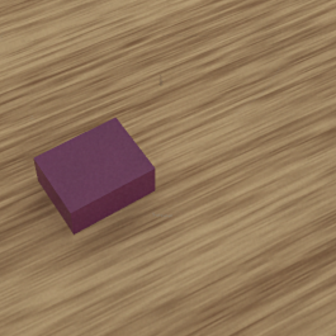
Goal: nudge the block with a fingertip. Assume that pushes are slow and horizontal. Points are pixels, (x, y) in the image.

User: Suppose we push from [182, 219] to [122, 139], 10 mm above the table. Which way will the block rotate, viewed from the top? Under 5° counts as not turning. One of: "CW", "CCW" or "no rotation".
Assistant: CCW
